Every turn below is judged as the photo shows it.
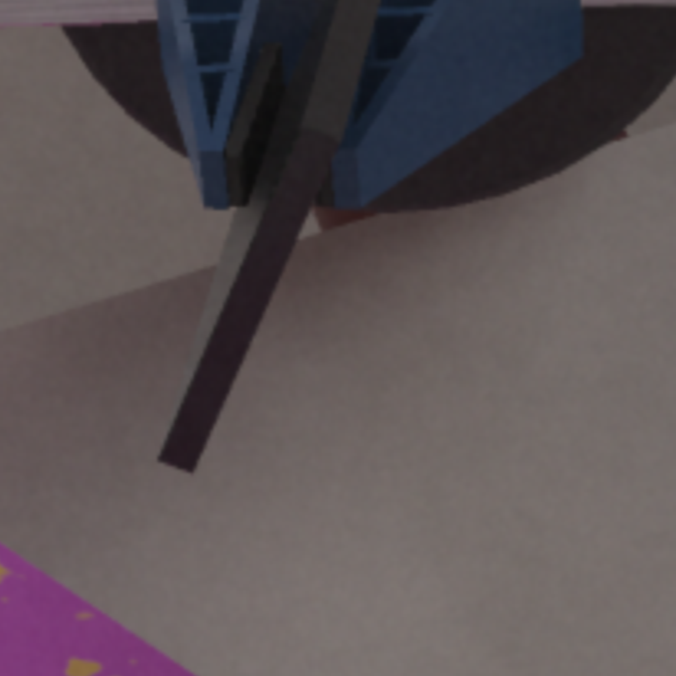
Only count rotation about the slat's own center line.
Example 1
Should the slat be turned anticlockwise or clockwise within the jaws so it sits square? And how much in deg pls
24 degrees anticlockwise

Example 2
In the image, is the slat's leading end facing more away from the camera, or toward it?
toward

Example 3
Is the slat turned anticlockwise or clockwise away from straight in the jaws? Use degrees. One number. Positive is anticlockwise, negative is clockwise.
-24
